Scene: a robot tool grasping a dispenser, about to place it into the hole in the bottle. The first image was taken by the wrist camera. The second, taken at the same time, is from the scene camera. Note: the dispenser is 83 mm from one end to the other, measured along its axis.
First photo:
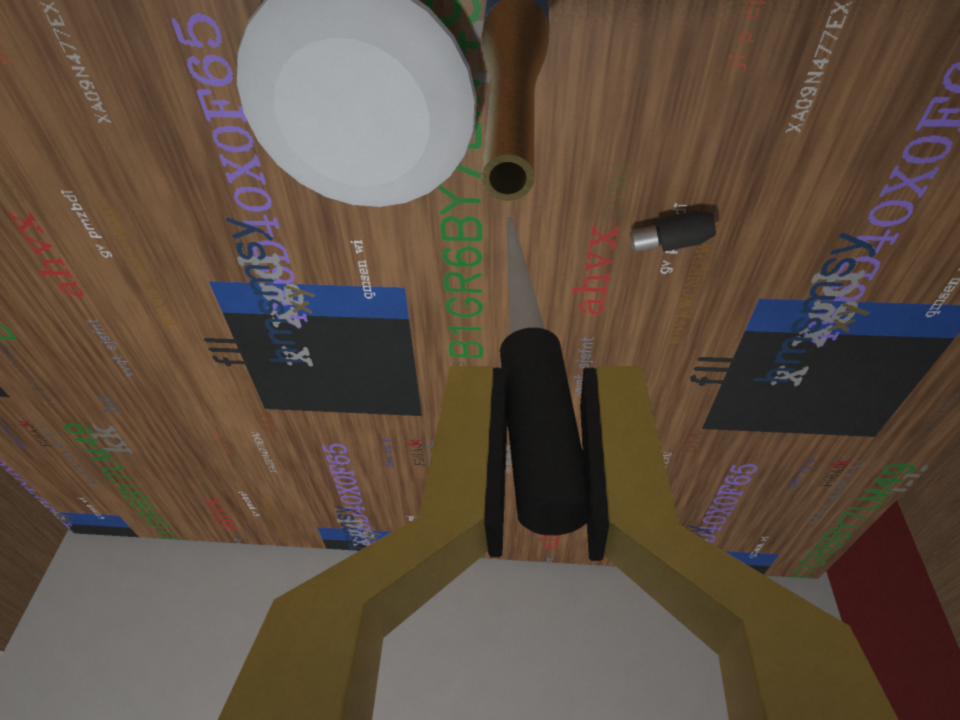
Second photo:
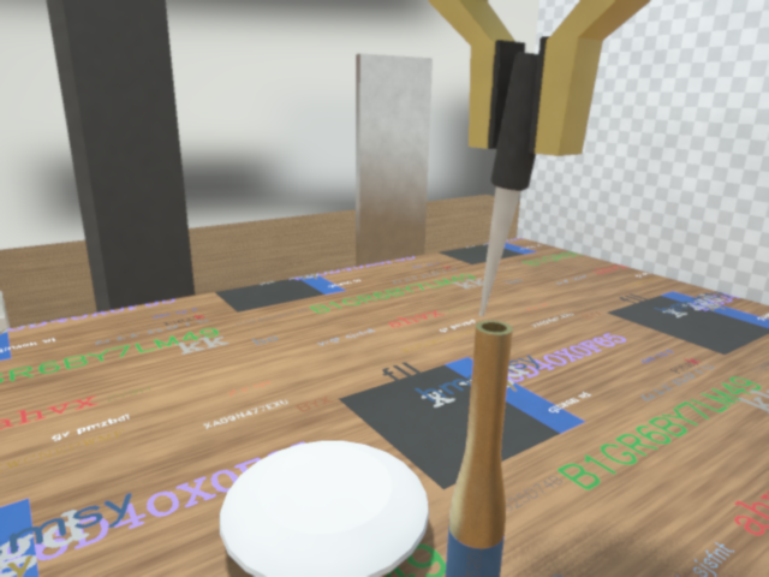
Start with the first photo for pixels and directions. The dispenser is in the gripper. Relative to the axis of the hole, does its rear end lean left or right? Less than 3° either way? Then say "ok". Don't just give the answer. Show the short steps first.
Tip at (509, 219)
50 mm back along its center line: (532, 365)
If it were straight, that would be at (502, 374)
The difference has a component of 29.5 px right
At about 5.18 px/mm, that's 29.5 / 5.18 = 5.7 mm
Its rear end leans asin(5.7 / 50) = 7° that way, so its tip points left
Final answer: right
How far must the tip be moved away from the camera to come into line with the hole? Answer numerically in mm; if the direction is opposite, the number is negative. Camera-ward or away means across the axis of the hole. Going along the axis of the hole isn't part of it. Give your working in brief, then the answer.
The first photo: tip at (509, 219), hole at (507, 178)
The second photo: tip at (481, 315), hole at (494, 327)
Let g be the gap along the axis, d the offset away from the first photo's camera, and s the offset to the right in the first photo
s ≈ 1.0 mm
In the first photo it looks 9.8 mm out along the axis: 0.54 g + 0.84 d = 9.8
In the second photo it looks 3.5 mm out along the axis: 0.92 g - 0.27 d - 0.27 s = 3.5
Solving: g = 6.3 mm, d = 7.6 mm
Final answer: -7.6
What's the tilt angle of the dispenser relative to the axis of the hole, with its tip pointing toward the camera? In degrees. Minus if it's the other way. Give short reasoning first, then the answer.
Tip at (509, 219)
50 mm back along its center line: (532, 365)
If it were straight, that would be at (502, 374)
The difference has a component of 8.8 px toward the camera
At about 3.34 px/mm, that's 8.8 / 3.34 = 2.6 mm
Its rear end leans asin(2.6 / 50) = 3° that way, so its tip points away from the camera
Final answer: -3
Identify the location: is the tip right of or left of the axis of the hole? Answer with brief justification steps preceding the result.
Tip at (509, 219), hole at (507, 178)
Gap along the axis ≈ 6.4 mm
Pushed straight in, it lands at (510, 204)
Its miss has a component of 3.9 px right
Scale that way ≈ 4.0 px/mm
Offset = 3.9 / 4.0 = 1.0 mm
Final answer: right
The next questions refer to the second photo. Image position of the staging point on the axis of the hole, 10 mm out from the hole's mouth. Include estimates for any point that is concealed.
(496, 300)
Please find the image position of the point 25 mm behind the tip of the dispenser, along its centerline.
(496, 246)
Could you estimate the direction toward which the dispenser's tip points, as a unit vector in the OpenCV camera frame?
[-0.12, 0.91, 0.39]
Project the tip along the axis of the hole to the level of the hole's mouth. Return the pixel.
(480, 332)
